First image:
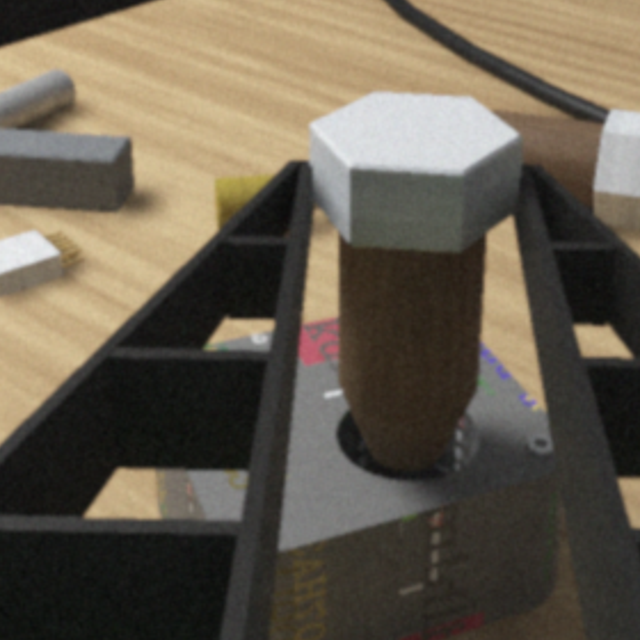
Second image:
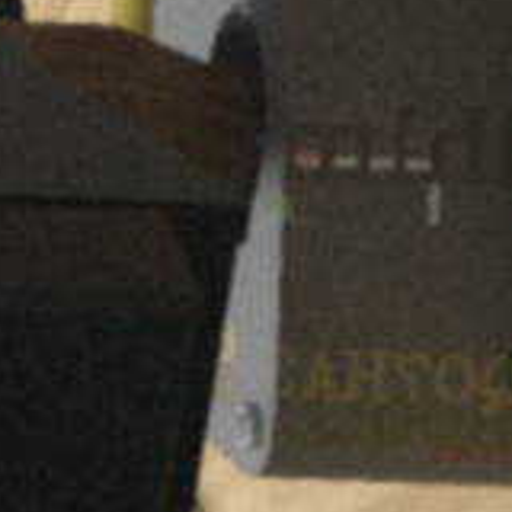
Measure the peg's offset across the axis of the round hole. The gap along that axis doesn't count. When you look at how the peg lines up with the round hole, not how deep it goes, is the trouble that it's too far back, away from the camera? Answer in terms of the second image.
No
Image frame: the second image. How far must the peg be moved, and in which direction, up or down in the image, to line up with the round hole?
1.7 mm up
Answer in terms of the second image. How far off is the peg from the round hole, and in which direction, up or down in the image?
1.7 mm down
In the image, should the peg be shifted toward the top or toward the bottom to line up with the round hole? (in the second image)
Toward the top
